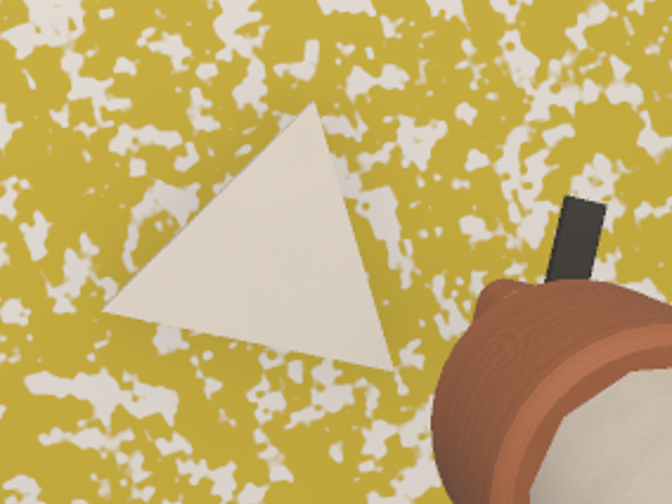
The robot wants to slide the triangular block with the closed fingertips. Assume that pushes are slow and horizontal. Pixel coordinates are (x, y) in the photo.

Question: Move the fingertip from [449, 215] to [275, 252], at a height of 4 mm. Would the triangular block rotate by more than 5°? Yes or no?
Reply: No
